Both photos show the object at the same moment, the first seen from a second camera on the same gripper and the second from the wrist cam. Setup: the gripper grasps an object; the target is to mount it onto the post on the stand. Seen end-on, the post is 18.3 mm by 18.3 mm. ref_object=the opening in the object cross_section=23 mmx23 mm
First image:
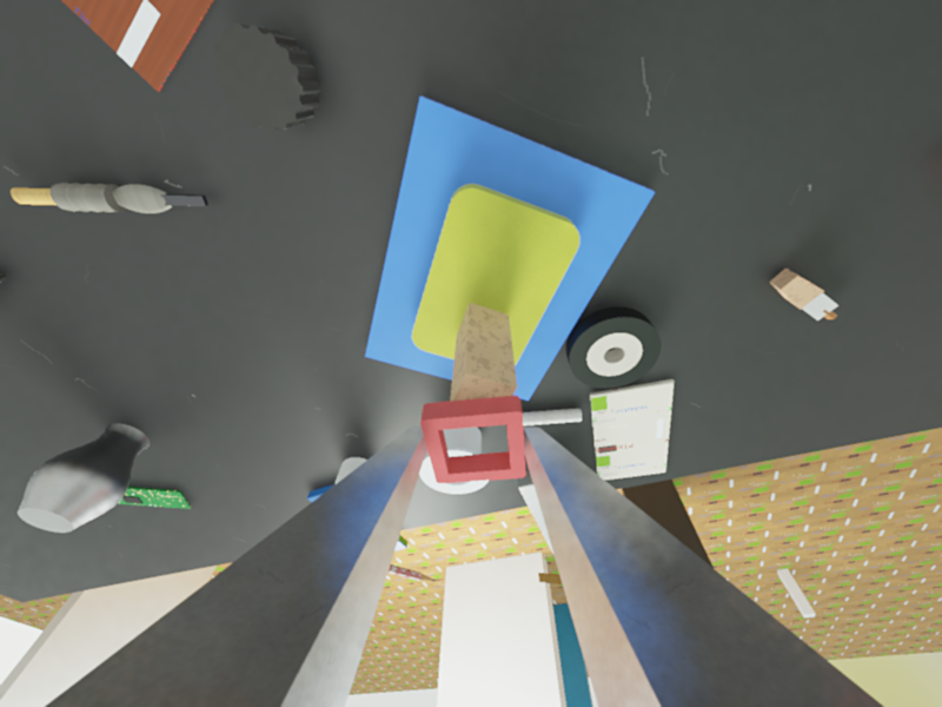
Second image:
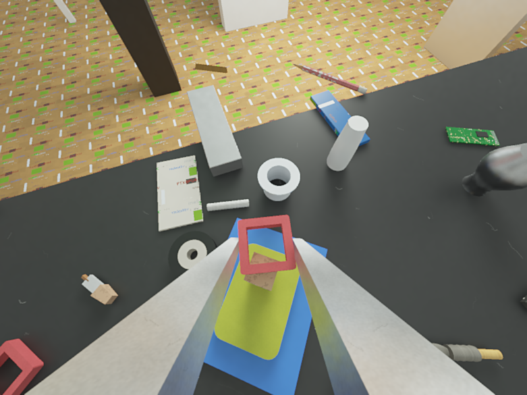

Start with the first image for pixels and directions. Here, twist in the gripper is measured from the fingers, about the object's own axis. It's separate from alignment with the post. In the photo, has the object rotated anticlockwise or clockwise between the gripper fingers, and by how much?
It has rotated 7° anticlockwise between the fingers.
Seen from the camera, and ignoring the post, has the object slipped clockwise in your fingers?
No
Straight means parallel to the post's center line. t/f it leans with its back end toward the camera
true
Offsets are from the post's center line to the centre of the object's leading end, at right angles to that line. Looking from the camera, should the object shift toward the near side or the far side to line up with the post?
Near side
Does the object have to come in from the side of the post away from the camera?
Yes
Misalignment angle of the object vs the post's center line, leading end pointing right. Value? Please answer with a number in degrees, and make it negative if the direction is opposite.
-1
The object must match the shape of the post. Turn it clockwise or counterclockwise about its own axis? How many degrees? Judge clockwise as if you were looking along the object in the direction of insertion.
25° clockwise
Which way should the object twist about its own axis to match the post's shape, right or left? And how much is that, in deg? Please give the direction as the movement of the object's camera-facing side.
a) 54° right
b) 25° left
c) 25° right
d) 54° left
c
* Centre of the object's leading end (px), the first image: [475, 433]
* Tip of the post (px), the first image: [482, 399]
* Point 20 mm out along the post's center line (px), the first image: [482, 445]
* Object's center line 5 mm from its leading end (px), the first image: [475, 443]
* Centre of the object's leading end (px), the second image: [266, 245]
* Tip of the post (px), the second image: [262, 270]
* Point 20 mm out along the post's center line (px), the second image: [261, 267]
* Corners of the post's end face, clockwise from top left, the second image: [253, 251], [280, 261], [271, 290], [243, 279]
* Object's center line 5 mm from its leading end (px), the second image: [265, 244]
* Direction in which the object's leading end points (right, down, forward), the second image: [0.03, 0.37, 0.93]
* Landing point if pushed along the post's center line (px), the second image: [266, 245]
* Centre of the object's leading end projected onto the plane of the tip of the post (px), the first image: [475, 429]
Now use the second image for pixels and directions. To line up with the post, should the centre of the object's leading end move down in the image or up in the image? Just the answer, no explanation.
Down
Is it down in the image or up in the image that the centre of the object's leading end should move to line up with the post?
Down
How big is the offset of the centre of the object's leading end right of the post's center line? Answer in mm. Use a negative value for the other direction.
2.5
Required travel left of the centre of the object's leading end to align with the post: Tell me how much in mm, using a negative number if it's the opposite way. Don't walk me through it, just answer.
2.5
